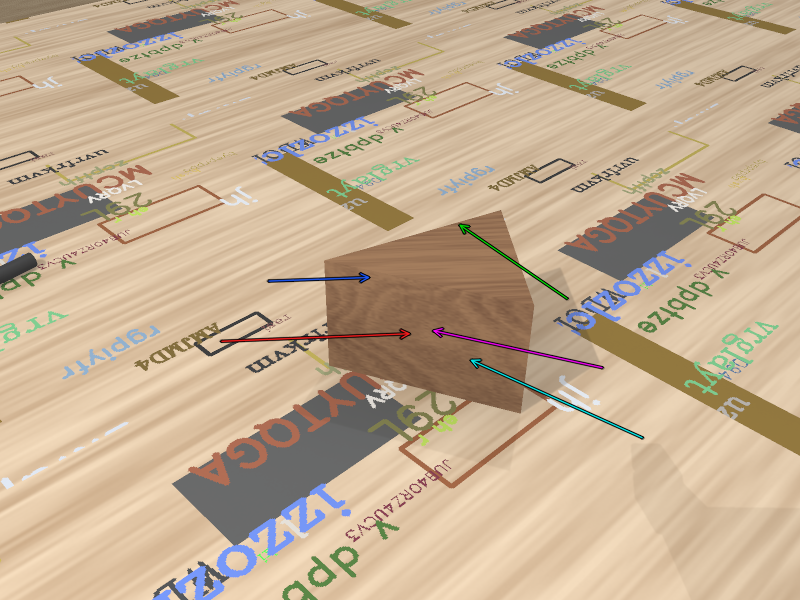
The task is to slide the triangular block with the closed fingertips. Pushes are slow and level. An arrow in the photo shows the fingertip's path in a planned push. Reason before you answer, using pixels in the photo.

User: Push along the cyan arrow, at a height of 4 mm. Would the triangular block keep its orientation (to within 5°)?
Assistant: Center of mass: (449, 310)
Path: (642, 437) to (471, 360)
The line of the push goes through the center of mass.
The fingertip meets that side 41° from head-on, so it slides along it, and the force ends up left of the center of mass.
That turns it clockwise.
Answer: No
